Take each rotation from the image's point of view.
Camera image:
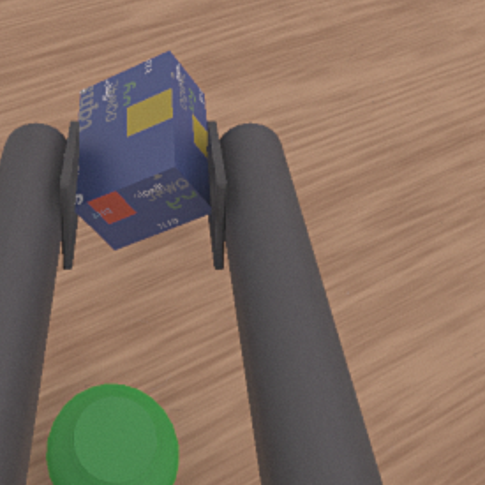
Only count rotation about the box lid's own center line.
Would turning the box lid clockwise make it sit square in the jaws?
Yes
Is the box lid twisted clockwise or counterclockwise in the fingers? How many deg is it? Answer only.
Counterclockwise, 31 degrees
